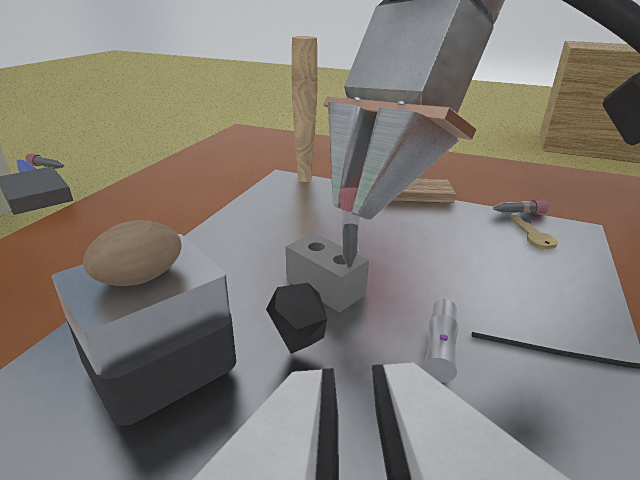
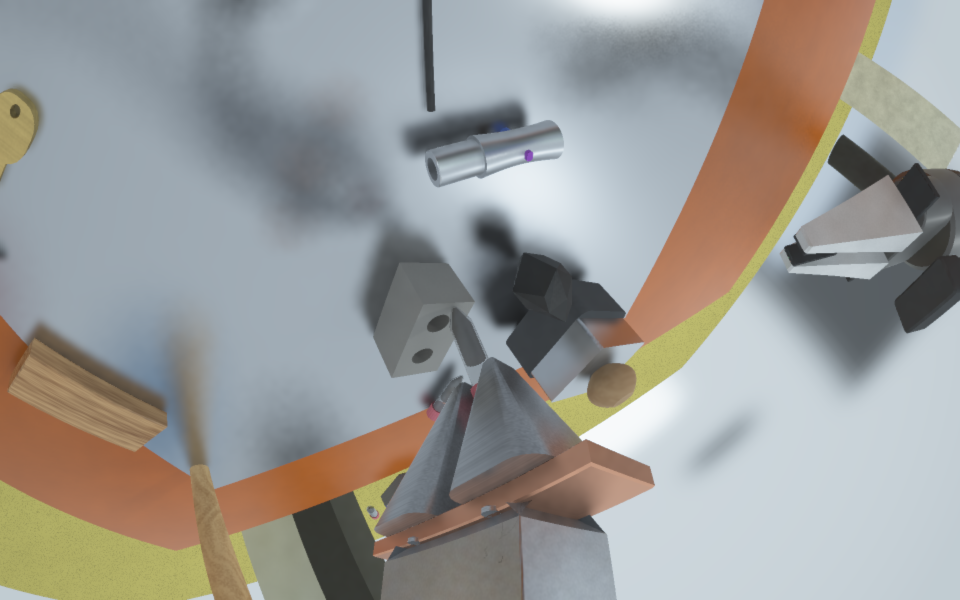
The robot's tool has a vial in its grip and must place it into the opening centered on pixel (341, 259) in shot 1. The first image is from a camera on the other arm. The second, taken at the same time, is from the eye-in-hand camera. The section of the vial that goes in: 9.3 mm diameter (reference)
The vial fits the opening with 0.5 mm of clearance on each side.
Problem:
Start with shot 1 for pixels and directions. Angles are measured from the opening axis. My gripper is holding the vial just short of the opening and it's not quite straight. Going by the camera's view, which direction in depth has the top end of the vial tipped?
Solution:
Away from the camera
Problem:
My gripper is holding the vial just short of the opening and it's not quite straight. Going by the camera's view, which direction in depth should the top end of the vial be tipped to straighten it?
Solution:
Toward the camera
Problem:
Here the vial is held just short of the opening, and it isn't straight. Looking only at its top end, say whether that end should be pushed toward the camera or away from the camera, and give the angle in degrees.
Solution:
Toward the camera, 9°
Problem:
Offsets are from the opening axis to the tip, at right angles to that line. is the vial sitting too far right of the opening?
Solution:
yes
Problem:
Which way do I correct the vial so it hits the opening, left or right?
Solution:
left
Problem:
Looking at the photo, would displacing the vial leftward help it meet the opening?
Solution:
Yes
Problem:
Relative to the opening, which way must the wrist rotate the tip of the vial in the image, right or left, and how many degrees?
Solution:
Left, 2 degrees
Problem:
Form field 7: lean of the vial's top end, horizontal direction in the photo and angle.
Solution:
Left, 2°
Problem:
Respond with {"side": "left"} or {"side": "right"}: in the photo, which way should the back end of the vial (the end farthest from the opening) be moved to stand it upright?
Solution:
{"side": "right"}
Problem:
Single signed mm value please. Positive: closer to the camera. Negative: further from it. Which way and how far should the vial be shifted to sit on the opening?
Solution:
-9
